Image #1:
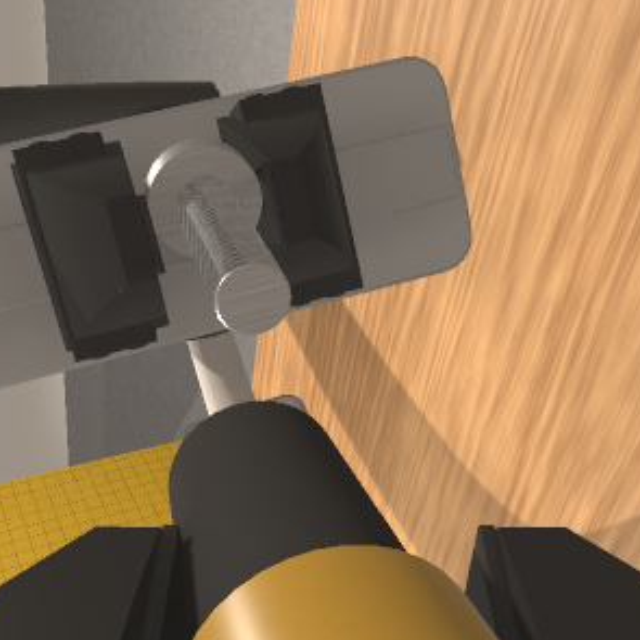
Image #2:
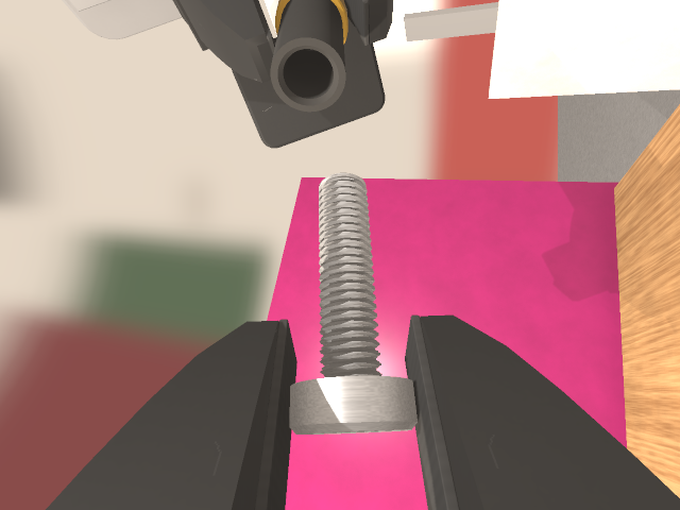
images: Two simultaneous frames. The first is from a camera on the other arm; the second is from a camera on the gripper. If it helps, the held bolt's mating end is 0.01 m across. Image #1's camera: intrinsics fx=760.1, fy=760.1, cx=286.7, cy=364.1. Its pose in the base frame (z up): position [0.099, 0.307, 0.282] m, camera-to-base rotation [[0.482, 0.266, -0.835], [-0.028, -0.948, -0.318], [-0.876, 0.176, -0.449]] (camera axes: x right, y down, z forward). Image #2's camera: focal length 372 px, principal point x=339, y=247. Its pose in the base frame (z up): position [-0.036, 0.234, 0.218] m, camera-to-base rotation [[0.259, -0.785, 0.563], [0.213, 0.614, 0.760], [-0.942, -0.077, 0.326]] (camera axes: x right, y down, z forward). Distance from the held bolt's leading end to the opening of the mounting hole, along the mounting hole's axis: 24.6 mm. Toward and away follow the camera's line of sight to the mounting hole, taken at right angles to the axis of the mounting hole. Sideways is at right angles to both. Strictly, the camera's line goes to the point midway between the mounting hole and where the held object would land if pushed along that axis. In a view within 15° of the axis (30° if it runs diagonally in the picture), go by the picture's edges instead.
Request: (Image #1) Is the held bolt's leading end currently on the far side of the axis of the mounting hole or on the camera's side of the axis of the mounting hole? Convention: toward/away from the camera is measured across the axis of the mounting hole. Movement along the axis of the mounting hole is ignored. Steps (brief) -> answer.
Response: Tip at x=254, y=301, mounting hole at x=255, y=482
Gap along the axis ≈ 24.6 mm
Pushed straight in, it lands at x=299, y=361
Its miss has a component of 85.1 px towards the camera
Scale that way ≈ 9.57 px/mm
Offset = 85.1 / 9.57 = 8.9 mm
Answer: camera's side

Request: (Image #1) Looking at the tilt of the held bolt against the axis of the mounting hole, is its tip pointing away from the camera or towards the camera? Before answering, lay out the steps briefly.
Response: Tip at x=254, y=301
30 mm back along its center line: x=214, y=220
If it were straight, that would be at x=221, y=258
The difference has a component of 37.6 px towards the camera
At about 6.33 px/mm, that's 37.6 / 6.33 = 5.9 mm
Its rear end leans asin(5.9 / 30) = 11° that way, so its tip points away from the camera
Answer: away

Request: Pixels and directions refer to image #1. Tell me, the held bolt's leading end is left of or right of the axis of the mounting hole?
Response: right
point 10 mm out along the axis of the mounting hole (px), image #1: x=239, y=440
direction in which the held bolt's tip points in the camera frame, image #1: [0.24, 0.49, -0.84]
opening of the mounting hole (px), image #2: x=308, y=77
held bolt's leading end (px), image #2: x=342, y=186
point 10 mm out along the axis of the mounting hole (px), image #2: x=306, y=101
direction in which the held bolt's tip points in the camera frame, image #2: [-0.03, -0.89, 0.46]
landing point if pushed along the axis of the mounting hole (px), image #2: x=339, y=119

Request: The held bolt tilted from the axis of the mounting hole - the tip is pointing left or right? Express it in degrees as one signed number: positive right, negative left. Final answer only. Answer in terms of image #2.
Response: -1

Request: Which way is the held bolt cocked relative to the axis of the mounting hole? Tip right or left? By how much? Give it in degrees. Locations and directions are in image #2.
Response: 1 degree left

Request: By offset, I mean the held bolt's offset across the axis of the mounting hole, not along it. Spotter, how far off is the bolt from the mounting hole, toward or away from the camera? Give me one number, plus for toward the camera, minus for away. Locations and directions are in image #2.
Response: -10.3 mm

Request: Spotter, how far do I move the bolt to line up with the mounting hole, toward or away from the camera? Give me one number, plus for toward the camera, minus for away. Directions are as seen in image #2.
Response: +10.3 mm
